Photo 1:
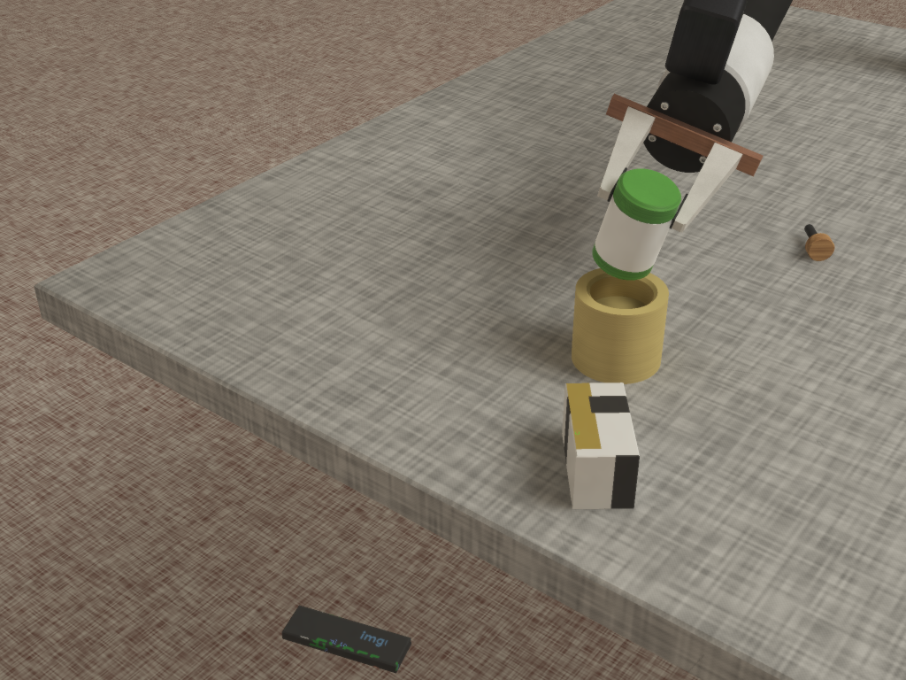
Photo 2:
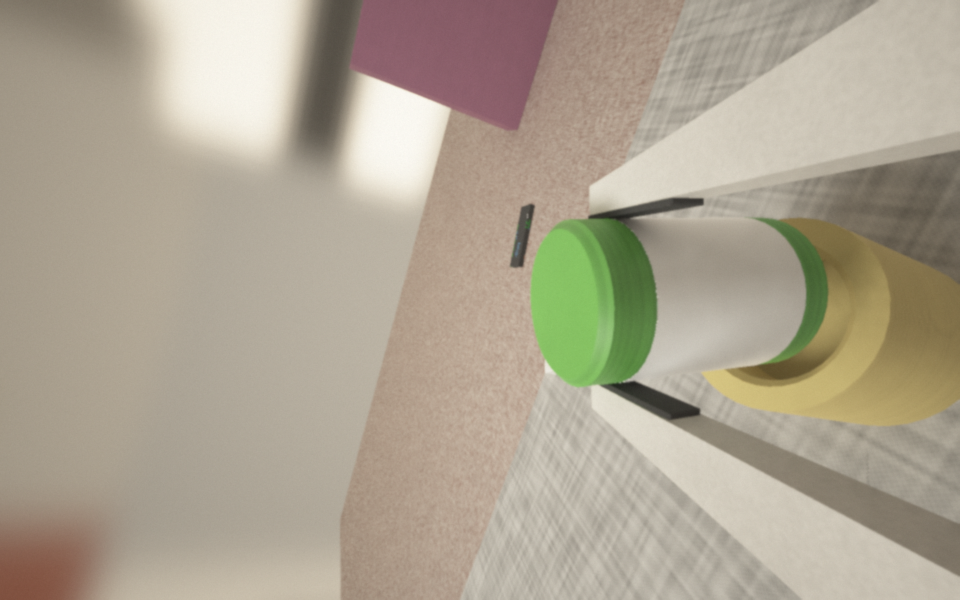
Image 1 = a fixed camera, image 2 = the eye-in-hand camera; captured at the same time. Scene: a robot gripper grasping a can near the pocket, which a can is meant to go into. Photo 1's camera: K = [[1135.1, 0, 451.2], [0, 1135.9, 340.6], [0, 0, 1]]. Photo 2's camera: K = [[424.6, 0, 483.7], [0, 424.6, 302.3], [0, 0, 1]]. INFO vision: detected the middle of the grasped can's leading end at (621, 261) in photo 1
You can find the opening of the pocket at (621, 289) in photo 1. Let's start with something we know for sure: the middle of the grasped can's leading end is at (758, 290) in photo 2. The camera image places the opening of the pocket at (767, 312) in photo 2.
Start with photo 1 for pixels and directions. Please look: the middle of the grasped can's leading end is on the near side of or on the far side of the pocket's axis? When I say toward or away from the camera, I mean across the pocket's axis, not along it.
far side
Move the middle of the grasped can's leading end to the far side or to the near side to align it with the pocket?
near side
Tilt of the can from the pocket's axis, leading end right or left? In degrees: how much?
13.1° left
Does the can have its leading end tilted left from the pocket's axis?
yes
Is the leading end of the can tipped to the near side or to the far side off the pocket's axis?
far side
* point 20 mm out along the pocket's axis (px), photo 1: (624, 260)
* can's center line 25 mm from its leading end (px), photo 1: (634, 228)
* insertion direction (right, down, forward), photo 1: [0.01, 0.83, 0.56]
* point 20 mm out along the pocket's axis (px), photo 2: (718, 298)
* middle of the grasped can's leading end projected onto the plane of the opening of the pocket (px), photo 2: (795, 301)
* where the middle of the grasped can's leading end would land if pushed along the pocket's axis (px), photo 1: (619, 283)
